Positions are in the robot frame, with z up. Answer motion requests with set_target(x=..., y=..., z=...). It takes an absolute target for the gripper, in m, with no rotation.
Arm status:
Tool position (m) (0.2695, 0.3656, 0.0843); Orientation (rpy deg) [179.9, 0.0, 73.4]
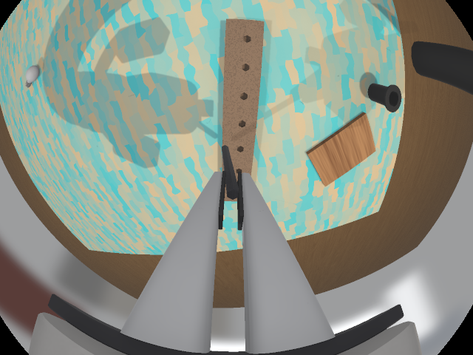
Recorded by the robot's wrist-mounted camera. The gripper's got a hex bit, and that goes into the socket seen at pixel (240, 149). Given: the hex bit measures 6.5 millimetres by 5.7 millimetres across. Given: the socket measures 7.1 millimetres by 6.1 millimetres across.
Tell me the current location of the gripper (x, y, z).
(0.2695, 0.3656, 0.0843)

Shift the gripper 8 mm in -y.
set_target(x=0.2695, y=0.3576, z=0.0843)

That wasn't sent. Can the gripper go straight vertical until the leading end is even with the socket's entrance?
set_target(x=0.2695, y=0.3656, z=0.0731)
